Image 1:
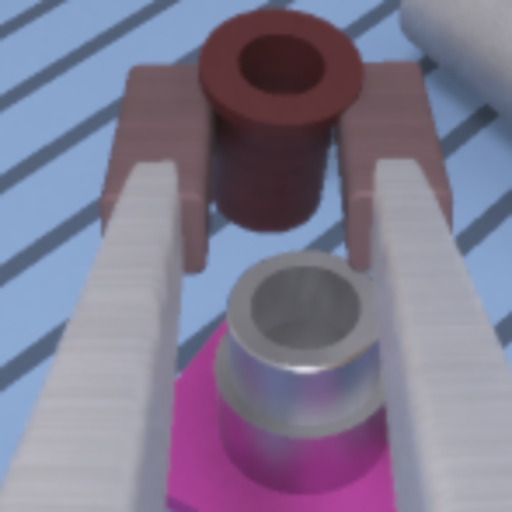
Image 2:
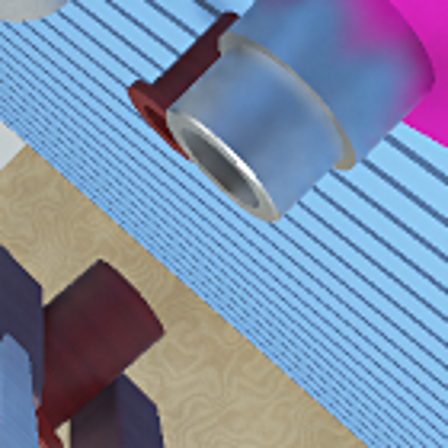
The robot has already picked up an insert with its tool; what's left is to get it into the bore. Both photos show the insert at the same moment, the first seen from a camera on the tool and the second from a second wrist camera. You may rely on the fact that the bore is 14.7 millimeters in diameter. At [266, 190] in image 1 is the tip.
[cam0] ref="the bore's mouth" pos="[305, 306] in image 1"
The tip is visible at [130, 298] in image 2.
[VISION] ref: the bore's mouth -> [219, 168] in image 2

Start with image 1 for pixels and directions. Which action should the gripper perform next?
Swing the insert's back end 5.3° left and 4.3° away from the camera, pivoting on its tip. Move the insert 5 mm right and 2 mm toward the camera. Then push it straight in.

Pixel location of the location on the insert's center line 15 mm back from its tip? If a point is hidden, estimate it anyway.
[276, 107]

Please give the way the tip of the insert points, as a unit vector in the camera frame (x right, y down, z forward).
[-0.09, 0.70, 0.71]

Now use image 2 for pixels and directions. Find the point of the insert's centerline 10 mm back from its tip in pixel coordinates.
[75, 345]

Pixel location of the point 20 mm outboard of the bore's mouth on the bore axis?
[113, 272]

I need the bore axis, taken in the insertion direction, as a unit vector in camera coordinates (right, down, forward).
[0.71, -0.70, 0.03]

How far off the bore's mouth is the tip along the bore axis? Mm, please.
20 mm

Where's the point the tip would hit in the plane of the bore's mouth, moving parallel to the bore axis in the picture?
[236, 193]

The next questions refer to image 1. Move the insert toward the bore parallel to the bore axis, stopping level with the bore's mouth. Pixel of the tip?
[268, 296]

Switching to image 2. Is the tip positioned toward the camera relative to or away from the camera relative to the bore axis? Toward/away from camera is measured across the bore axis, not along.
away

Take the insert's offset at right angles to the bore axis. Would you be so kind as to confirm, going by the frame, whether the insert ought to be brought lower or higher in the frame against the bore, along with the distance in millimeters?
Higher, 4 mm

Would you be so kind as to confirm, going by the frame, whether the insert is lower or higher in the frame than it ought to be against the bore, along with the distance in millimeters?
Lower, 4 mm
